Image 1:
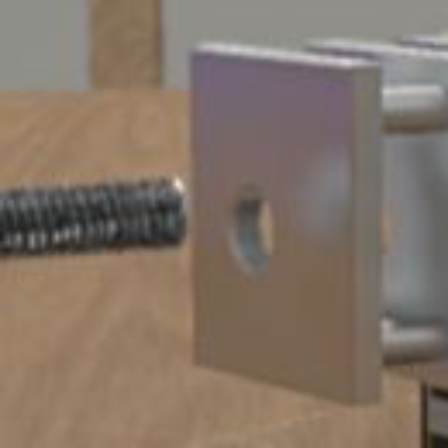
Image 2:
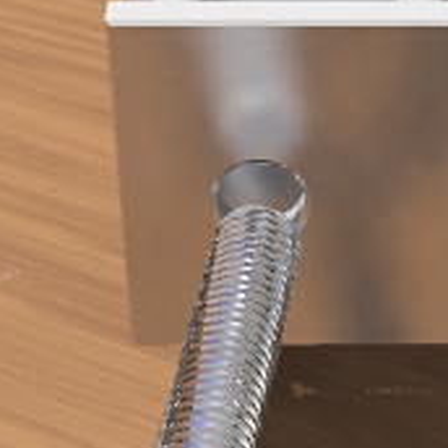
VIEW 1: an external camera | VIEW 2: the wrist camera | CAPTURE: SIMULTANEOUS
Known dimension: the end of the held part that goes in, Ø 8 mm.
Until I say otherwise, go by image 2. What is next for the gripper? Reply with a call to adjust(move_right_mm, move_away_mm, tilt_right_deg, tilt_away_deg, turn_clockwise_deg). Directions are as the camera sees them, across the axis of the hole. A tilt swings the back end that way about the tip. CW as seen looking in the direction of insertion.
adjust(0.0, 2.2, 7, -1, 0)
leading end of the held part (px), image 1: [175, 213]
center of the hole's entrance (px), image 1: [249, 229]
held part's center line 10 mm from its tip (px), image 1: [88, 219]
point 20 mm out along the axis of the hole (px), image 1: [88, 240]
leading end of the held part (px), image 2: [258, 240]
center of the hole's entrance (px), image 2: [260, 204]
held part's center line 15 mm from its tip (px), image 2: [233, 340]
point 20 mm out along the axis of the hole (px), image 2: [254, 330]
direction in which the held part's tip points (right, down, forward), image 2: [0.11, -0.63, 0.77]
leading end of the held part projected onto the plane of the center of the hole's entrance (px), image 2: [261, 183]
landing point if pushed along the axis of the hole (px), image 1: [250, 208]
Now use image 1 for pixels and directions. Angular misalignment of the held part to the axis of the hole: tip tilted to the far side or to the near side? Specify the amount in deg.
7° to the near side
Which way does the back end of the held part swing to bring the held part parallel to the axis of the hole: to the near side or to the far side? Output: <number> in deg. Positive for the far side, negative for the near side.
-7
